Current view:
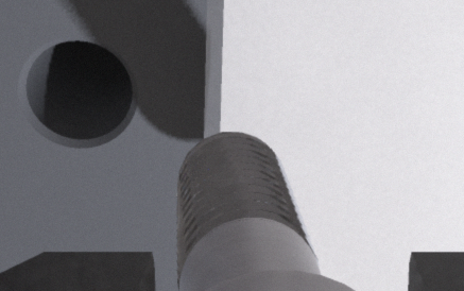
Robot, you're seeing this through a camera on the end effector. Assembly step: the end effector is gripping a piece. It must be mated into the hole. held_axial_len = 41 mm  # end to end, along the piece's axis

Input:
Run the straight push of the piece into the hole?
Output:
Not yet. Swing the piece's tail end 4° left and 10° away from the camera, pivoting on its leading end. Shift the piece 16.3 mm left. Then push it straight in.
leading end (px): x=231, y=182
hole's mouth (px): x=77, y=93
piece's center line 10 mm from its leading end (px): x=239, y=228
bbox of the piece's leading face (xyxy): [178, 130, 283, 232]
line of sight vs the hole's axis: 26°
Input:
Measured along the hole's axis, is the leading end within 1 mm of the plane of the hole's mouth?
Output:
no
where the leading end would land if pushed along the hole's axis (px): x=235, y=142
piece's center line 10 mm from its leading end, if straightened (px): x=223, y=244
